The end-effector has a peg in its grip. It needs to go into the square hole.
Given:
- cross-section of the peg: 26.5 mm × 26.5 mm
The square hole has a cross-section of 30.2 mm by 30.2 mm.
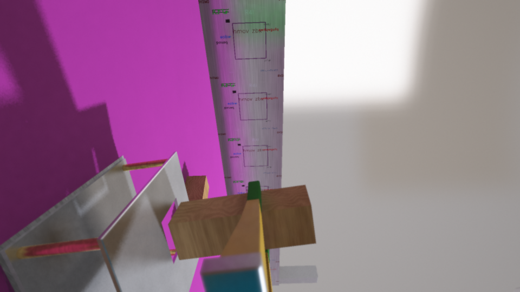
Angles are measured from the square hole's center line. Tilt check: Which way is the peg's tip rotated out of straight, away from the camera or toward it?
The tip is rotated 2° away from the camera.
